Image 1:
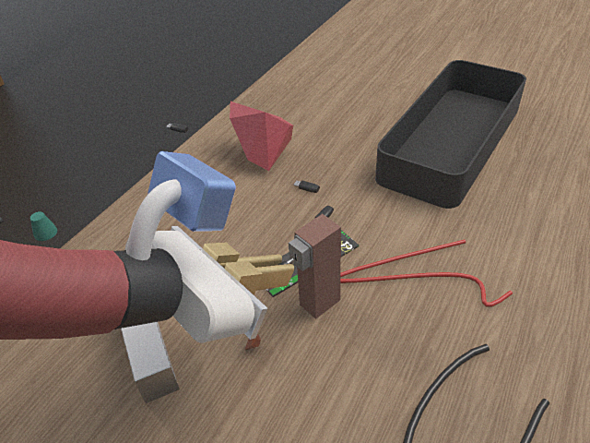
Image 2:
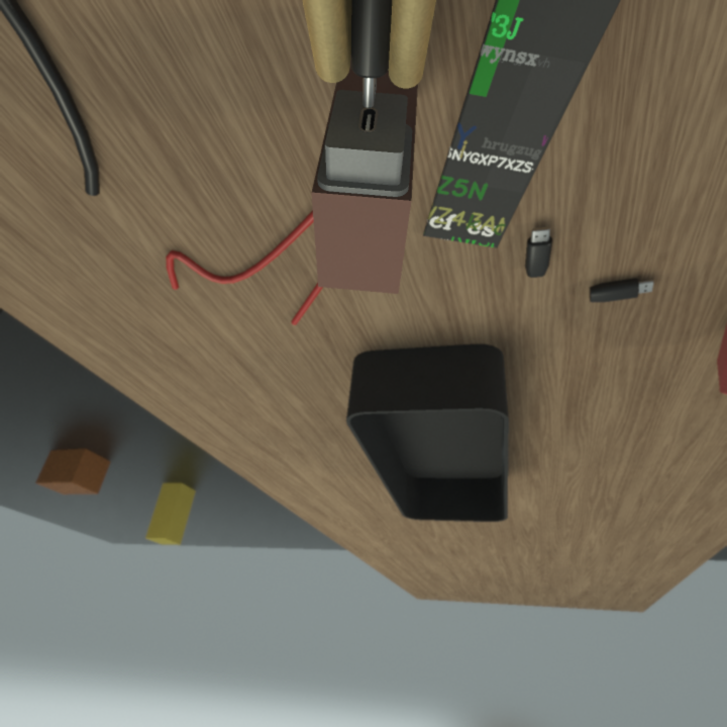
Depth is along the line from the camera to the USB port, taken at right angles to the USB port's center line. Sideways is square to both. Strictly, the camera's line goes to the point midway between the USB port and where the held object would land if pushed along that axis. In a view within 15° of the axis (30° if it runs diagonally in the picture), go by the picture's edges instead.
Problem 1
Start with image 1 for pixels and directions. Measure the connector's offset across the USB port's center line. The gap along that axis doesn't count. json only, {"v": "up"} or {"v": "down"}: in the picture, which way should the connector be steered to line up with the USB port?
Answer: {"v": "up"}

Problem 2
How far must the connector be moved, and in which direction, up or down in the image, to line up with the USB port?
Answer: 2.0 mm up

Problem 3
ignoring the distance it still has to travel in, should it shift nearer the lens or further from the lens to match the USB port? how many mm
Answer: nearer the lens, 2.4 mm
